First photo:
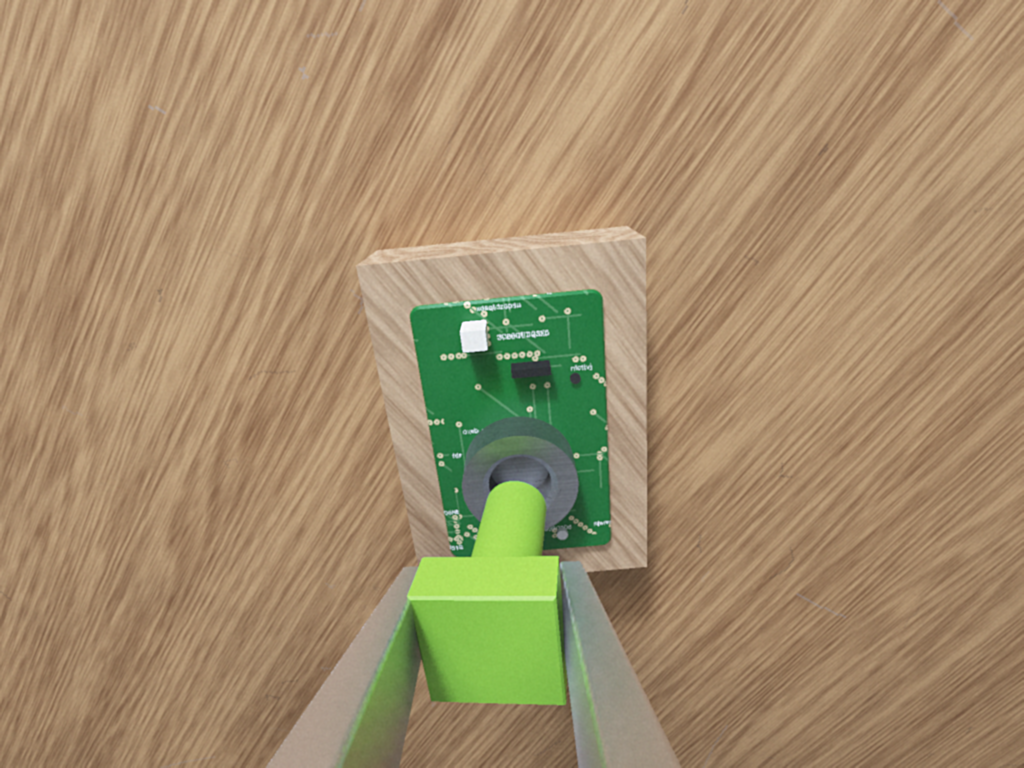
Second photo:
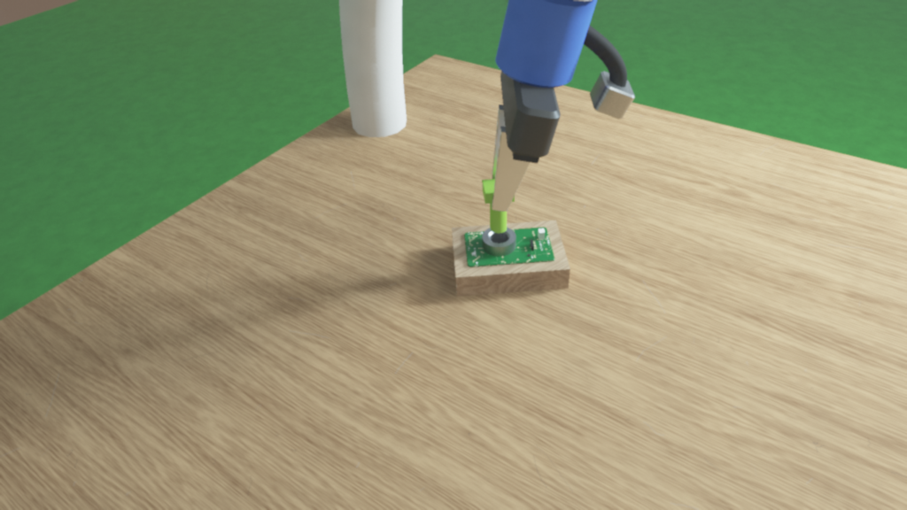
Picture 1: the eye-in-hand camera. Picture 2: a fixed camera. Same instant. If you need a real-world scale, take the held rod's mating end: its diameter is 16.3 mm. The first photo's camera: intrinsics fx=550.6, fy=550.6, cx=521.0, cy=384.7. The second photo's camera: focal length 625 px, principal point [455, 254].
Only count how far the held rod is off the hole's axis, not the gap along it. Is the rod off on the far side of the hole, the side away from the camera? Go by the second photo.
Yes

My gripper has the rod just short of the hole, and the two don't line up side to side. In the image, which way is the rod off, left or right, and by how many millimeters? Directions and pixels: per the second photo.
Left, 0.6 mm

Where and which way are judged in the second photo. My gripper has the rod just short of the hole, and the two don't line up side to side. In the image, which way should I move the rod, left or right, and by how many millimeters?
Right, 0.6 mm

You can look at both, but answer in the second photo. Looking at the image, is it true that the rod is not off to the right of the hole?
Yes

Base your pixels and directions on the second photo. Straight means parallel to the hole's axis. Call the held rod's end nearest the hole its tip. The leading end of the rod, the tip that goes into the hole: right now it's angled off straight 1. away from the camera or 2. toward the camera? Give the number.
2
